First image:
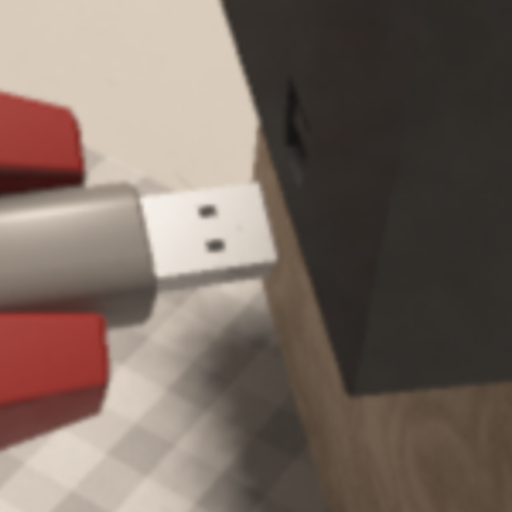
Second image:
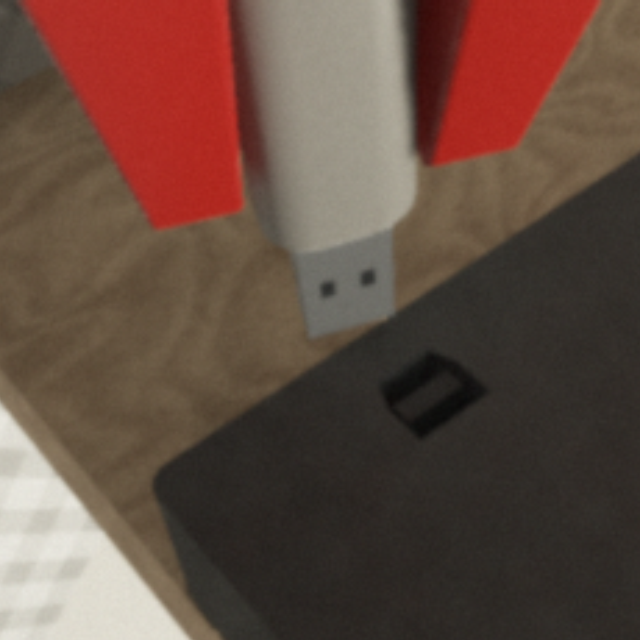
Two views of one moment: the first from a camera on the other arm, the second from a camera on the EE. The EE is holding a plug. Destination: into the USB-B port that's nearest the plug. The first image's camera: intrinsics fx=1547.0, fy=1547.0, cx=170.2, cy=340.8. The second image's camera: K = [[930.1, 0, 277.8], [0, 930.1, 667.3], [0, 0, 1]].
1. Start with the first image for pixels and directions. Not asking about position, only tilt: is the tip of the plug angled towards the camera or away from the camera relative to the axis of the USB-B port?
Away
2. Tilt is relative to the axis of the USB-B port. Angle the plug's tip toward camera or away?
toward
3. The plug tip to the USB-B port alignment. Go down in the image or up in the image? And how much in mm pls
9.2 mm up
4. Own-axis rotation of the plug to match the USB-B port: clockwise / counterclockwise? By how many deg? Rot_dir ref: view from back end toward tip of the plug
24° counterclockwise
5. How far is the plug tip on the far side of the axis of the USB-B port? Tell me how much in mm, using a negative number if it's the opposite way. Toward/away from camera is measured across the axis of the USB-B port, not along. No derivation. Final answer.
7.6
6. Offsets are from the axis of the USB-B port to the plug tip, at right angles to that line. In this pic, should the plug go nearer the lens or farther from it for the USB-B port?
Nearer
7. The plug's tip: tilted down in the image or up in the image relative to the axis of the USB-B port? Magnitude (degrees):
3° up
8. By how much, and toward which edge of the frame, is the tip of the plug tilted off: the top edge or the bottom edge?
3° toward the top edge
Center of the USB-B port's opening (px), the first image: (295, 134)
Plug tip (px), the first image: (262, 236)
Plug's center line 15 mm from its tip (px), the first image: (109, 257)
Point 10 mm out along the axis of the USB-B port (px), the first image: (187, 142)
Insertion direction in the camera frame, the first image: [0.99, -0.09, 0.14]
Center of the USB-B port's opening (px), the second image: (428, 390)
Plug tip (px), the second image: (342, 298)
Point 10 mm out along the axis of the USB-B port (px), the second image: (437, 307)
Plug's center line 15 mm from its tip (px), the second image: (327, 161)
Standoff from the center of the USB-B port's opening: 2.2 mm
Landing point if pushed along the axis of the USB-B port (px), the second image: (342, 315)
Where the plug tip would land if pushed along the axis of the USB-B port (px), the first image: (284, 234)
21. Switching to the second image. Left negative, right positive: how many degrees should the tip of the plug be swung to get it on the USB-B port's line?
-3°
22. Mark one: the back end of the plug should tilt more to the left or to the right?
right
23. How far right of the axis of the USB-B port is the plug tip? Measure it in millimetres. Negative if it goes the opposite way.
-8.2
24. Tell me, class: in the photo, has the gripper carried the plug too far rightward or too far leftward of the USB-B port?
It has carried it too far leftward.
